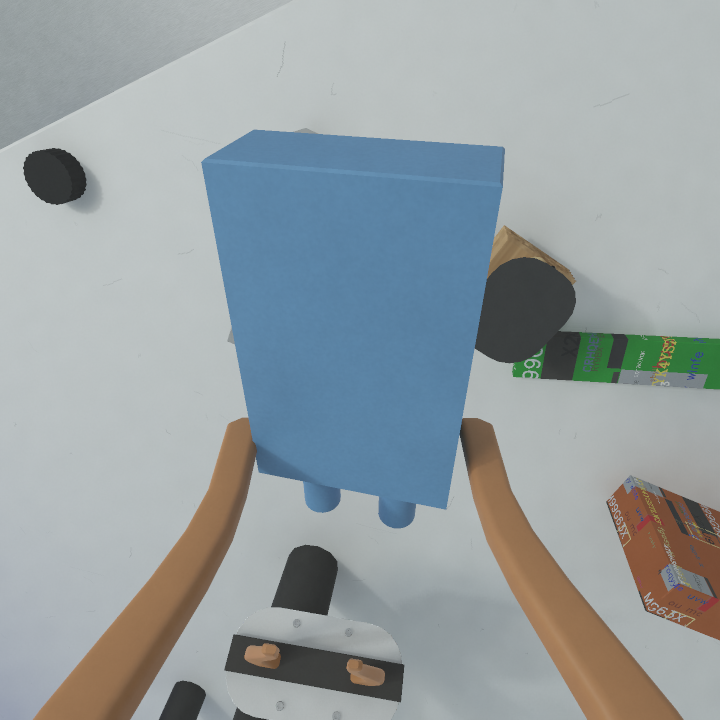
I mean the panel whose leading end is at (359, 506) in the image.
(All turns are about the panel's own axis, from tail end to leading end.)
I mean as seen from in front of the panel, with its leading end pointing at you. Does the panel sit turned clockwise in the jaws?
no
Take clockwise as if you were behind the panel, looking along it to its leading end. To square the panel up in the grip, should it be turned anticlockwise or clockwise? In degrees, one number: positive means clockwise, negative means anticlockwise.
-14
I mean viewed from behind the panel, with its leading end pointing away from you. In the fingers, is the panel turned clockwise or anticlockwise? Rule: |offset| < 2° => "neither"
clockwise
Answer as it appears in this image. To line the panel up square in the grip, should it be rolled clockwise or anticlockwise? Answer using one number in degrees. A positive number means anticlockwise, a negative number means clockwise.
14
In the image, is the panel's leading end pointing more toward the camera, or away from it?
away
